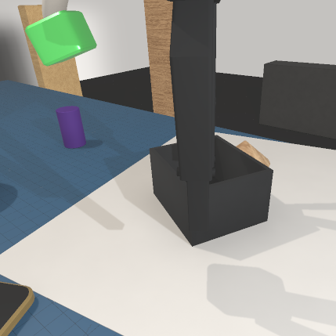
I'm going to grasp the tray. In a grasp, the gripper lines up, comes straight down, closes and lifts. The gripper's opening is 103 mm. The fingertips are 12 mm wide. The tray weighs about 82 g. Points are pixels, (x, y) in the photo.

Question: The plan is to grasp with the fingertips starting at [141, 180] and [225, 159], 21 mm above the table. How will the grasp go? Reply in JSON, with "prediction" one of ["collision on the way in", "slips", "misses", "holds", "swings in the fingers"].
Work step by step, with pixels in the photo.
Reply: Way in: clear.
The fingers overlap it by 33 mm from their tips.
Width at the pads: 78 mm
Once gripped, the pads press on it head-on.
Weight: about 82 g
Center of mass: [206, 188], 47 mm horizontally from the middle of where it's gripped
The pads can hold that.
Answer: {"prediction": "holds"}
